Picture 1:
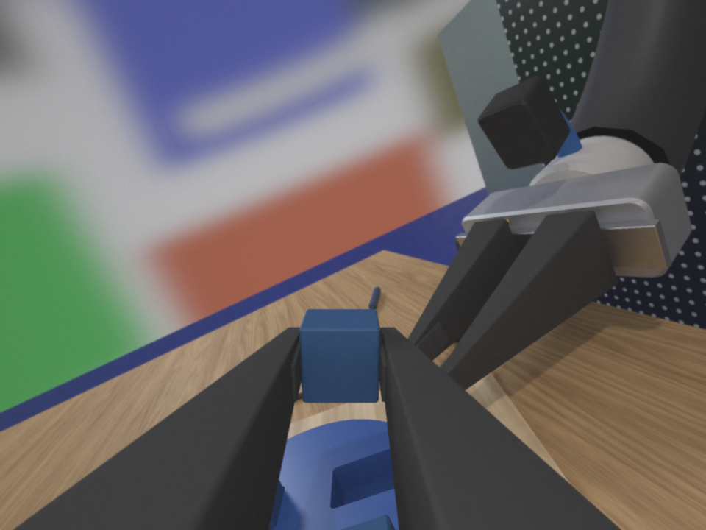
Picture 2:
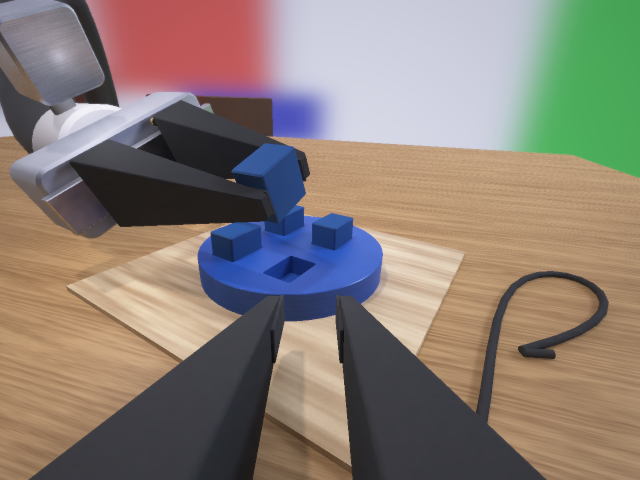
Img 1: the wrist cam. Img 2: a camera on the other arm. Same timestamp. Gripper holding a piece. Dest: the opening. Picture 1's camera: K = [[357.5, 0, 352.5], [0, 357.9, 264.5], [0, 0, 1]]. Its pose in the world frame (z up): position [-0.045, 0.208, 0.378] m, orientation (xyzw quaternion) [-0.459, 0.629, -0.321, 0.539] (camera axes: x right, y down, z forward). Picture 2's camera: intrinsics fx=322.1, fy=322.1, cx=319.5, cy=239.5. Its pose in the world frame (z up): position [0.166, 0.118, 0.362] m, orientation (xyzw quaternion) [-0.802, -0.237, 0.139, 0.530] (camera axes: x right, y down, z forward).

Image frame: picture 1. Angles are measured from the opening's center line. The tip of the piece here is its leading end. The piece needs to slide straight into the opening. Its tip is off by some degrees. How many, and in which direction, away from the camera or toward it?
7 degrees, away from the camera.
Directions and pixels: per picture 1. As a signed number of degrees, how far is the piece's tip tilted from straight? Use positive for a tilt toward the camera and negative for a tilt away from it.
-7°
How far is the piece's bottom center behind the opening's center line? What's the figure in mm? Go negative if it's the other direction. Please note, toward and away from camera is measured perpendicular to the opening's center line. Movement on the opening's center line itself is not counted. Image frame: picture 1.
-3
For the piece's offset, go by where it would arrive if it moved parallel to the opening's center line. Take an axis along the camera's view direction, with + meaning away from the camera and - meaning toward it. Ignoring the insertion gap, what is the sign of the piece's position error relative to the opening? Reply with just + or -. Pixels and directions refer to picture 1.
-
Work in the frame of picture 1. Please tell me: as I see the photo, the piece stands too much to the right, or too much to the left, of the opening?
Too much to the right
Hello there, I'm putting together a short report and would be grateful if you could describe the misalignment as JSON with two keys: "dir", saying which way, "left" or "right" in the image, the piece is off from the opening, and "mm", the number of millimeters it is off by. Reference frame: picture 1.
{"dir": "right", "mm": 7}
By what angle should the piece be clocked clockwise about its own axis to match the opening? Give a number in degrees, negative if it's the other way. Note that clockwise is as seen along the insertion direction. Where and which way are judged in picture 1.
0
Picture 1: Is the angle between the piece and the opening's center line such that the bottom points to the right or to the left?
Left
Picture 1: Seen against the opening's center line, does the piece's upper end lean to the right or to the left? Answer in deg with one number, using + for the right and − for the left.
21
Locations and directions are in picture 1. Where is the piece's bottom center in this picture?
(341, 388)
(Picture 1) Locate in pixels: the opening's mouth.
(363, 477)
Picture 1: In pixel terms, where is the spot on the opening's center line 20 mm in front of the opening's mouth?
(342, 435)
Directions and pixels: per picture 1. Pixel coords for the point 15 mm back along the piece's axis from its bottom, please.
(340, 349)
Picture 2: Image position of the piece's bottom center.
(279, 205)
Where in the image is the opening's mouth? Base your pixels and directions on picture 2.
(290, 268)
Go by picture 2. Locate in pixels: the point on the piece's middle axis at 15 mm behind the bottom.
(270, 180)
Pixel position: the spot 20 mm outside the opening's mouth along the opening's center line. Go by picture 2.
(289, 235)
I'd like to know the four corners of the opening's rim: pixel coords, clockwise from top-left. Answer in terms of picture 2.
(261, 273), (290, 255), (316, 263), (289, 283)
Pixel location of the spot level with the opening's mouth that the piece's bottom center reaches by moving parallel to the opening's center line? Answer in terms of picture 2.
(280, 273)
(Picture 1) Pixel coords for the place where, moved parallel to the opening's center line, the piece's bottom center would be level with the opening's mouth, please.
(381, 472)
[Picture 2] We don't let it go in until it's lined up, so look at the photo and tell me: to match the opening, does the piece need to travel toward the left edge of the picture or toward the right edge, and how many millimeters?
Toward the right edge, 5 mm
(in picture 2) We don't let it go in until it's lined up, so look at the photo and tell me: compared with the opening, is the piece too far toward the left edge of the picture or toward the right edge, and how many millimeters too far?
Toward the left edge, 5 mm
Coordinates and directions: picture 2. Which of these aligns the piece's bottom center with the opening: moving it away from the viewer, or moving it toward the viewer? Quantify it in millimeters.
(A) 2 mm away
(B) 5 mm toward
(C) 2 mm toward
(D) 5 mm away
D
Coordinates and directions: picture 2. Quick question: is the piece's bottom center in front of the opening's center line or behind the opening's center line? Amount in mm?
5 mm in front
